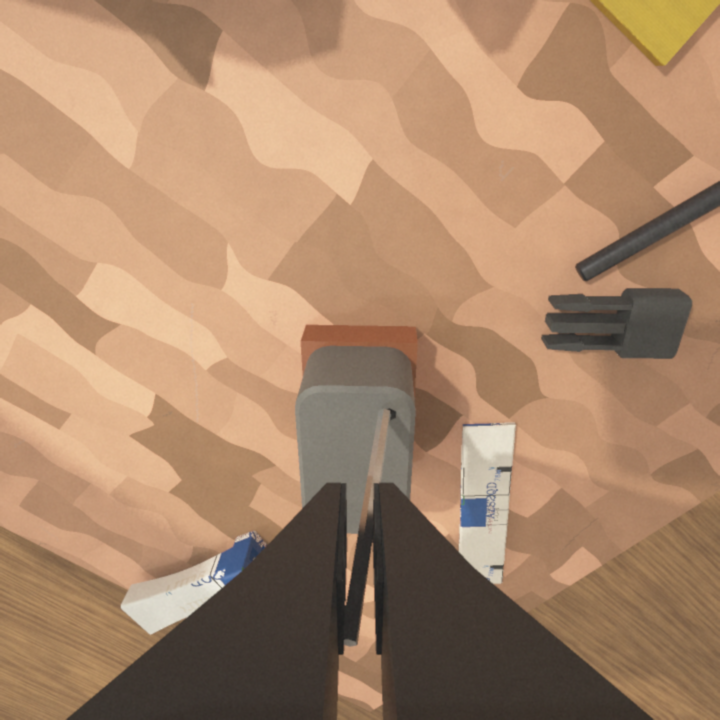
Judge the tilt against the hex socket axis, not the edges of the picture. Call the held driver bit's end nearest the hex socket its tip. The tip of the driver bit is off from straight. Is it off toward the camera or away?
toward
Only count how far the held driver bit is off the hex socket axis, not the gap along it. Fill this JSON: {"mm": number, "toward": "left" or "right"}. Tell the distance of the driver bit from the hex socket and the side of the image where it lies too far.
{"mm": 1, "toward": "left"}
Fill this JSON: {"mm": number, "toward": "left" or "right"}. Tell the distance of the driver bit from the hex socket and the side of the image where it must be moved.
{"mm": 1, "toward": "right"}
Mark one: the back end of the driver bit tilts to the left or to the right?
left
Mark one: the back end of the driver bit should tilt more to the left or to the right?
right
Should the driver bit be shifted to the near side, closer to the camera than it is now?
No
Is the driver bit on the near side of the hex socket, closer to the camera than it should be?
Yes
